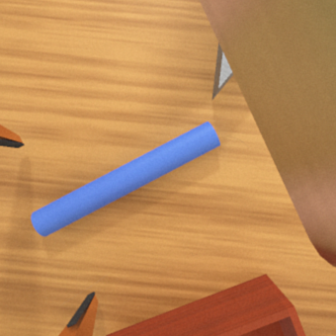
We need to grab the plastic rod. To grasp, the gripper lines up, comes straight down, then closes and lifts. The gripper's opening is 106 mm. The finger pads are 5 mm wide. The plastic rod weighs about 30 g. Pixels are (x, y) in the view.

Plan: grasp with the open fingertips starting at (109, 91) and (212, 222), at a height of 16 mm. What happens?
It slips out of the fingers as they lift.
